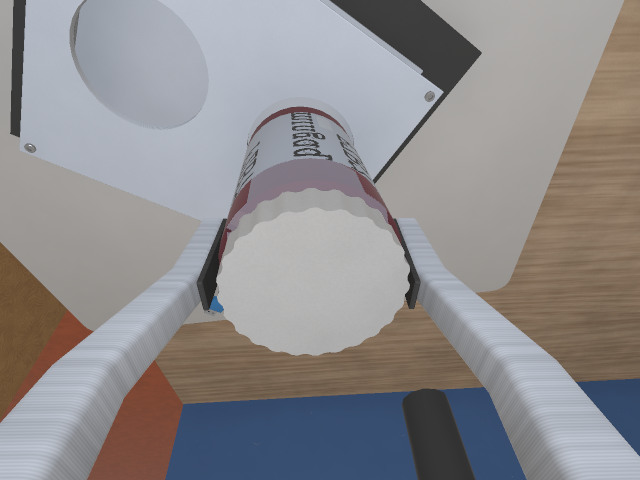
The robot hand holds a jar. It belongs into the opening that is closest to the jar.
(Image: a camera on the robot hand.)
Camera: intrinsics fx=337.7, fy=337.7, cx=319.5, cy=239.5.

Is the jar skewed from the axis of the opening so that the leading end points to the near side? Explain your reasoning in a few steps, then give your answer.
Leading end at [300, 161]
50 mm back along its center line: [305, 200]
If it were straight, that would be at [301, 213]
The difference has a component of 12.8 px to the near side
At about 1.76 px/mm, that's 12.8 / 1.76 = 7.3 mm
Its rear end leans asin(7.3 / 50) = 8° that way, so its leading end points to the far side
=> no

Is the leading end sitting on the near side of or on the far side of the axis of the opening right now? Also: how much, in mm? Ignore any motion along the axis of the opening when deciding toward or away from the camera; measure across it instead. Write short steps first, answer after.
Leading end at [300, 161], opening at [301, 151]
Gap along the axis ≈ 9.1 mm
Pushed straight in, it lands at [300, 153]
Its miss has a component of 2.3 px to the far side
Scale that way ≈ 1.54 px/mm
Offset = 2.3 / 1.54 = 1.5 mm
=> far side, 1.5 mm

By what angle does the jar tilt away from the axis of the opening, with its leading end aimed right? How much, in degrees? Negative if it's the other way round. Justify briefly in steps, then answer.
Leading end at [300, 161]
50 mm back along its center line: [305, 200]
If it were straight, that would be at [301, 213]
The difference has a component of 3.5 px right
At about 2.17 px/mm, that's 3.5 / 2.17 = 1.6 mm
Its rear end leans asin(1.6 / 50) = 2° that way, so its leading end points left
=> -2

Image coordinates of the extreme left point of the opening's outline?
[247, 152]

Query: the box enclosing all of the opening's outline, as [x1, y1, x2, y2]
[247, 97, 354, 195]

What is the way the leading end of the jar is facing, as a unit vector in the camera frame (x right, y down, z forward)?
[-0.09, -0.55, 0.83]
